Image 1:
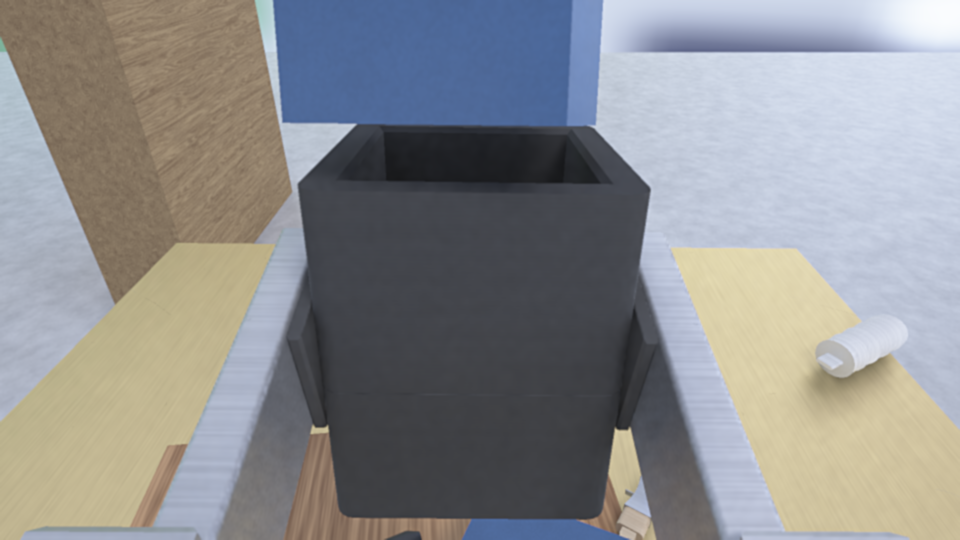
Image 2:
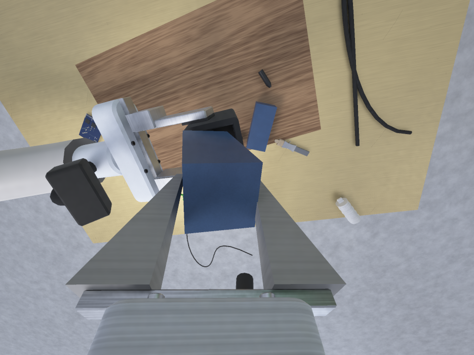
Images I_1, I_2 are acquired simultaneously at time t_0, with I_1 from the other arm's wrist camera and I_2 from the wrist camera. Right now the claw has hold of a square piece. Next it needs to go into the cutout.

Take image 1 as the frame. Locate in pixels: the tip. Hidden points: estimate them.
[461, 124]
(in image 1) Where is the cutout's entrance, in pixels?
[475, 149]
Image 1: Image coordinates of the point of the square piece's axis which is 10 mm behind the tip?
[461, 56]
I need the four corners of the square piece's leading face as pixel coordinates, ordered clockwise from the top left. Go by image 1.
[282, 123], [399, 123], [596, 125], [566, 126]
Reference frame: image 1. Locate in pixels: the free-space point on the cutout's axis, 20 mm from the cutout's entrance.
[476, 26]
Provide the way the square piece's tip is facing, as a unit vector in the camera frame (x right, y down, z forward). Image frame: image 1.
[-0.01, 0.97, 0.25]
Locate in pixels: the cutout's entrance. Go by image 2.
[216, 149]
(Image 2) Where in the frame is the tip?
[205, 152]
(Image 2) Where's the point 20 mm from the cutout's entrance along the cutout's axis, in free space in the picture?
[216, 157]
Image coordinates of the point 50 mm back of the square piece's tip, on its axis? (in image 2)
[212, 172]
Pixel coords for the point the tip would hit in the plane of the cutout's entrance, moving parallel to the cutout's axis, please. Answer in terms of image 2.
[205, 150]
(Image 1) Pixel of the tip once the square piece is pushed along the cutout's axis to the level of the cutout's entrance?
[461, 164]
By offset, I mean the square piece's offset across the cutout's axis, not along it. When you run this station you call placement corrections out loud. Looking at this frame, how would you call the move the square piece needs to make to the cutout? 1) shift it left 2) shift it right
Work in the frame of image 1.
2
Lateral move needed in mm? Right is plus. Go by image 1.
2.3 mm
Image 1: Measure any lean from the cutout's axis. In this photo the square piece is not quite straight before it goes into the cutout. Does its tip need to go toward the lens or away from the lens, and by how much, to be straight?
Away from the lens, 11°
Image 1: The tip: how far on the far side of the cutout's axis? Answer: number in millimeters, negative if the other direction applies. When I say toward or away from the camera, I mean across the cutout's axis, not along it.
-10.1
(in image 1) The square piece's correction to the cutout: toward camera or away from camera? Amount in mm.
Away from camera, 10.1 mm.
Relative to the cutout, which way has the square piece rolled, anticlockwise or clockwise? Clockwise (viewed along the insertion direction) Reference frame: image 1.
Clockwise
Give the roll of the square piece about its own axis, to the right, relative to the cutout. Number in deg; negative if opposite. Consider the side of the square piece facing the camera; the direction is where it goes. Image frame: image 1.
-17
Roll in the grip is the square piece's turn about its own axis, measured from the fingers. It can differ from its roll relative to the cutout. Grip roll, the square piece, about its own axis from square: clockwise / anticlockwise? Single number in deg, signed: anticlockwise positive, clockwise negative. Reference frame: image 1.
0
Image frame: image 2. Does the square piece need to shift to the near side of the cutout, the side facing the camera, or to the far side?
near
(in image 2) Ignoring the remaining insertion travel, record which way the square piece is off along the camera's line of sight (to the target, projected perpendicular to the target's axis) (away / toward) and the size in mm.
Away, 2.1 mm
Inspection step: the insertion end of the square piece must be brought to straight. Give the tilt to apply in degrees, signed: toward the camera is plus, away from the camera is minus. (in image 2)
5°
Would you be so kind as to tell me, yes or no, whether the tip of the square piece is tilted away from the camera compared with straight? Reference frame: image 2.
Yes
